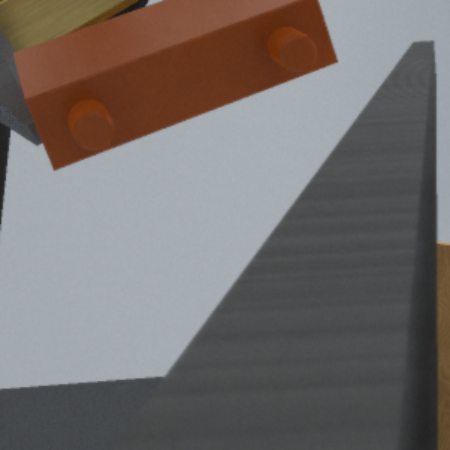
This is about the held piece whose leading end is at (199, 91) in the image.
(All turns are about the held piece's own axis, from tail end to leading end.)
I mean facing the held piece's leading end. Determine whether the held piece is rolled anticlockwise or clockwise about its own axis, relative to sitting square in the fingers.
Clockwise
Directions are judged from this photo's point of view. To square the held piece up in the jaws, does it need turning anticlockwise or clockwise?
Anticlockwise
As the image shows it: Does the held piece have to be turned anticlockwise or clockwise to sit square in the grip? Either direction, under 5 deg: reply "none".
Anticlockwise
